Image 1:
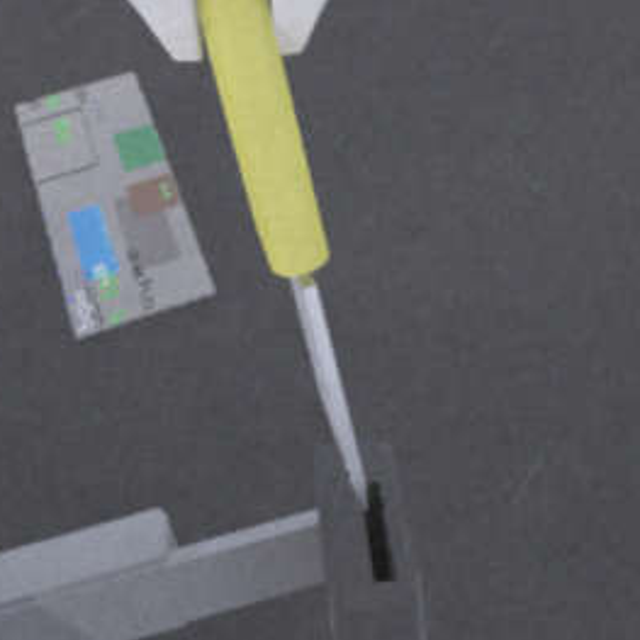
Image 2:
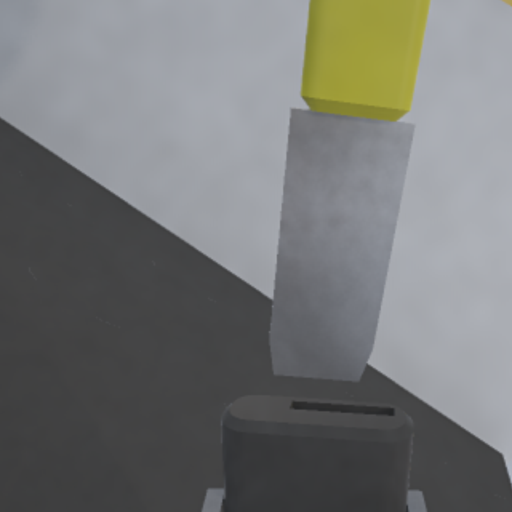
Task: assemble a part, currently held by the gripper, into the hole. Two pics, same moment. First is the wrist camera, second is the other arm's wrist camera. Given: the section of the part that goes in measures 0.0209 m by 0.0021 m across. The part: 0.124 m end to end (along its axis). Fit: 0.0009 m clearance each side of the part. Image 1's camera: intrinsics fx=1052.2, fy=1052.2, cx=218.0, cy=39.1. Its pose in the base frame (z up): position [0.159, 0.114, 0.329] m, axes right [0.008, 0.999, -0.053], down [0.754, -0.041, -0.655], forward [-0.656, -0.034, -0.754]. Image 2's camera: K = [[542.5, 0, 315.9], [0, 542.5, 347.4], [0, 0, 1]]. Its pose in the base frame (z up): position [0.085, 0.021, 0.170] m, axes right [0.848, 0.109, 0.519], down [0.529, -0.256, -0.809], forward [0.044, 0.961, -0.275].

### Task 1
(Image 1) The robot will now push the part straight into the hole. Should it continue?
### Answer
No. Swing the part's tail end 5.2 deg to the right and 6.5 deg away from the viewer, pivoting on its tip. Twist it 9.2 deg clockwise, as seen from its tail end. Shift the part 3.3 mm to the right and 5.5 mm toward the viewer. Then guide it straight in.

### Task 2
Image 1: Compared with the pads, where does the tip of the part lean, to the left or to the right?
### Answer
right

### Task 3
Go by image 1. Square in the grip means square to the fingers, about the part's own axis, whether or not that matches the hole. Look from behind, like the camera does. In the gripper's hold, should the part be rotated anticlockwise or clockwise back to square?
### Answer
It should be rotated clockwise by 10.1 degrees.

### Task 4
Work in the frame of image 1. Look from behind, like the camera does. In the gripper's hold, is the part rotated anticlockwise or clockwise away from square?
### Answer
It's rotated anticlockwise by 10.1 degrees.
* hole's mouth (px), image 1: (377, 529)
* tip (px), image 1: (350, 470)
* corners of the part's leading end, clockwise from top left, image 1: (335, 435), (340, 433), (368, 508), (362, 510)
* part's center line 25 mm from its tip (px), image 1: (324, 366)
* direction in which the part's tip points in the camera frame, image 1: [0.23, 0.88, 0.42]
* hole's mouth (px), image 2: (342, 408)
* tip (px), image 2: (316, 377)
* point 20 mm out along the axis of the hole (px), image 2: (346, 320)
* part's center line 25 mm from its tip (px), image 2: (332, 261)
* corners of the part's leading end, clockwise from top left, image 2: (273, 372), (358, 379), (358, 381), (273, 374)
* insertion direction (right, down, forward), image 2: [-0.02, 0.94, 0.35]
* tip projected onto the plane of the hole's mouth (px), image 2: (315, 413)
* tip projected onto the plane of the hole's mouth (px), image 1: (355, 507)
